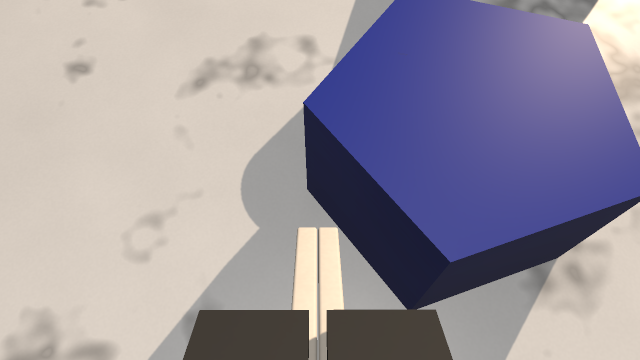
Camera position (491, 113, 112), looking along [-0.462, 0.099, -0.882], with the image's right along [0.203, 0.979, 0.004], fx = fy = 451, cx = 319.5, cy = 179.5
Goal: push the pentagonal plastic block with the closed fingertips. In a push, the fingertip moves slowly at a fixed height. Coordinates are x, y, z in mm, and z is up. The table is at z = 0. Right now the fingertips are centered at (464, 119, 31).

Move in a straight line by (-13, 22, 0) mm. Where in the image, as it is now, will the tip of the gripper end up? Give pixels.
(410, 176)

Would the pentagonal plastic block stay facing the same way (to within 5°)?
Yes

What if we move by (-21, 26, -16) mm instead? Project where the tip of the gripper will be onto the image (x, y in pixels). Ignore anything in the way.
(405, 176)

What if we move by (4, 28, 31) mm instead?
(530, 166)

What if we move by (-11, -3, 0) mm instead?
(293, 206)
